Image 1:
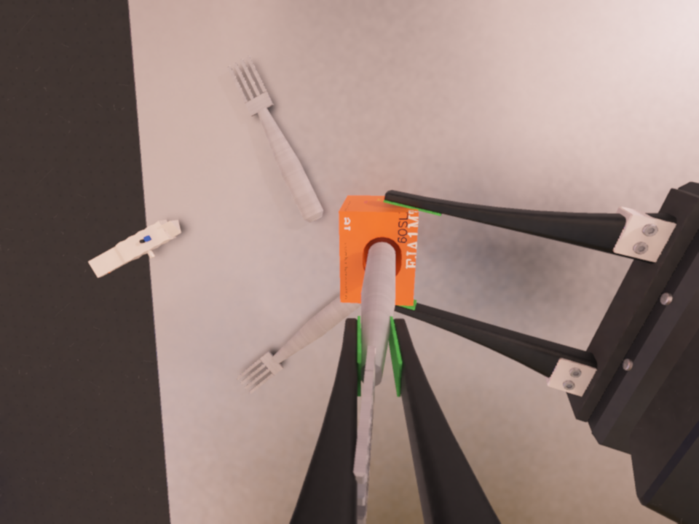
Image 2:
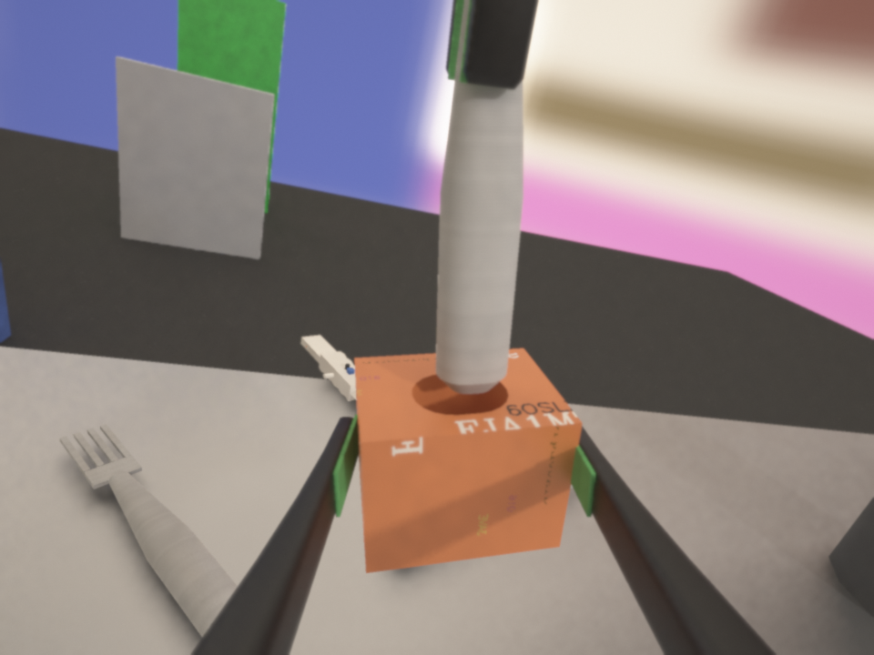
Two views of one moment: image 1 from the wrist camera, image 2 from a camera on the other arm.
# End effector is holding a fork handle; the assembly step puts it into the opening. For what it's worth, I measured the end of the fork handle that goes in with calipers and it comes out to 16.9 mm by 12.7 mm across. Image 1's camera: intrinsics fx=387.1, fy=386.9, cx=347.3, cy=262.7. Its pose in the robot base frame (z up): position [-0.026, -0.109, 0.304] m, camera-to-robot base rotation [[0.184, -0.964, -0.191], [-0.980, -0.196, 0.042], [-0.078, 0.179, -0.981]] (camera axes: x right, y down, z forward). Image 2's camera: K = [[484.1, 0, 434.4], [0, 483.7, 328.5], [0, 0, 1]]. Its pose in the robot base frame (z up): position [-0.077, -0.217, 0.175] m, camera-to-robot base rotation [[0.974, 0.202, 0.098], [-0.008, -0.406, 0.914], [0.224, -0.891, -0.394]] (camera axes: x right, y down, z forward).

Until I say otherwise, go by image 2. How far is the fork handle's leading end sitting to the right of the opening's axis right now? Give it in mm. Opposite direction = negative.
2.3
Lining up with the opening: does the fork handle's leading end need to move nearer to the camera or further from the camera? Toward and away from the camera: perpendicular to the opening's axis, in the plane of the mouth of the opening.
Nearer
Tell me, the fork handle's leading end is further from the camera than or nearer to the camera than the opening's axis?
Further
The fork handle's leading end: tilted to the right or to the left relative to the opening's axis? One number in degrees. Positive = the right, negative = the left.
0
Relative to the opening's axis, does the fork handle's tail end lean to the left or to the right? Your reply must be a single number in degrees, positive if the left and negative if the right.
0
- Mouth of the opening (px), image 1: (382, 259)
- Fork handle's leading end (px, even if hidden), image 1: (381, 256)
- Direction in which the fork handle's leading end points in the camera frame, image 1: [0.11, -0.37, 0.92]
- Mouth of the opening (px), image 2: (460, 392)
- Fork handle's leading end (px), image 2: (470, 385)
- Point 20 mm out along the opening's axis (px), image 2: (464, 315)
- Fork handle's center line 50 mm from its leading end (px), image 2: (483, 166)
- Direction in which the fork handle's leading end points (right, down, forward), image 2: [-0.02, 0.91, 0.41]
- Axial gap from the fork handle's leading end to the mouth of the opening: 1.6 mm
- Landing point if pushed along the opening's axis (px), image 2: (469, 391)
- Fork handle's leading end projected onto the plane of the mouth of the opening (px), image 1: (381, 254)
